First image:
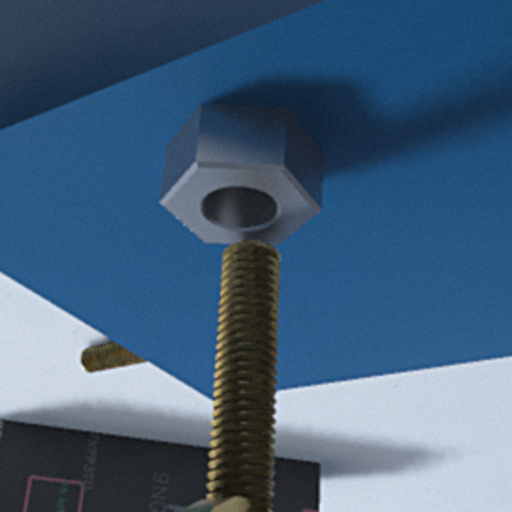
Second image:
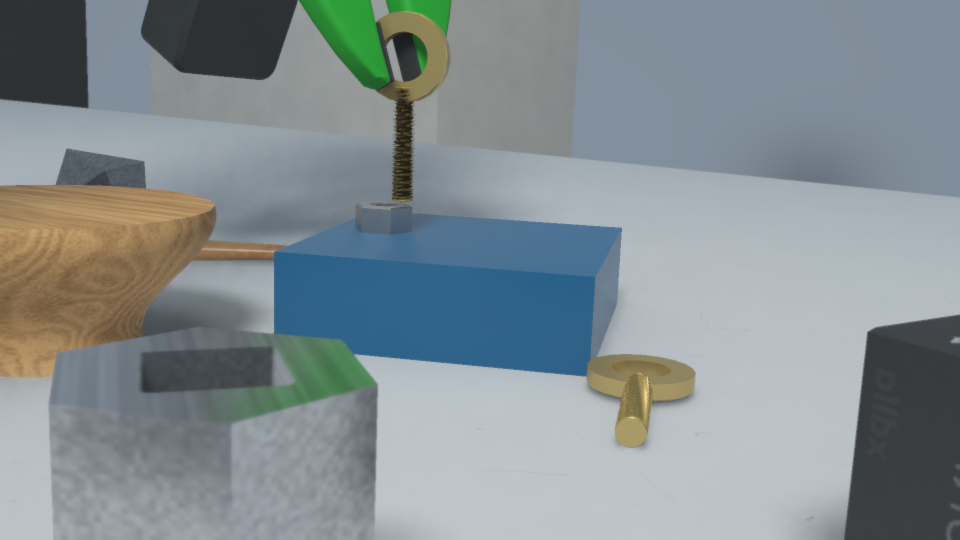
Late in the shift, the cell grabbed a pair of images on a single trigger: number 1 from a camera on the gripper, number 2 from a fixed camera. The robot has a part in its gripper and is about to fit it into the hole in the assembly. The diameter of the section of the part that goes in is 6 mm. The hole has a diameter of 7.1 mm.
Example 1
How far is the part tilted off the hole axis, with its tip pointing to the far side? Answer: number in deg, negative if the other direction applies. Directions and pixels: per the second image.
-1
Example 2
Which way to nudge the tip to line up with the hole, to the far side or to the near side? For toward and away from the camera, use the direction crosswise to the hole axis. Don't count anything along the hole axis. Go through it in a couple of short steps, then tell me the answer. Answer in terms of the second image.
The second image: tip at [402, 200], hole at [383, 204]
The first image: tip at [251, 254], hole at [240, 209]
Let g be the gap along the axis, d the offset away from the second image's camera, and s the offset to the right in the second image
s ≈ 4.8 mm
In the second image it looks 1.2 mm out along the axis: 0.99 g + 0.13 d = 1.2
In the first image it looks 1.5 mm across the axis (right is positive): 0.66 d + 0.75 s = 1.5
Solving: g = 1.6 mm, d = -3.2 mm
=> far side
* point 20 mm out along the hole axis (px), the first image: [225, 408]
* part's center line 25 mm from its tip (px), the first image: [239, 500]
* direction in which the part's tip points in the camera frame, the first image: [0.05, -0.90, 0.43]
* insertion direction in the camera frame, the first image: [0.06, -0.91, 0.41]
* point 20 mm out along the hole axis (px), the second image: [385, 127]
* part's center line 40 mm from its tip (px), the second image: [405, 42]
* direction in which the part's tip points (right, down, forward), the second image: [-0.04, 0.99, 0.17]
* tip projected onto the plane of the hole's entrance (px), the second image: [402, 206]
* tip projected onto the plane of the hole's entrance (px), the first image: [252, 241]
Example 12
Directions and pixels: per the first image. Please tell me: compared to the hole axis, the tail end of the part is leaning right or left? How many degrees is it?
right, 1 degree
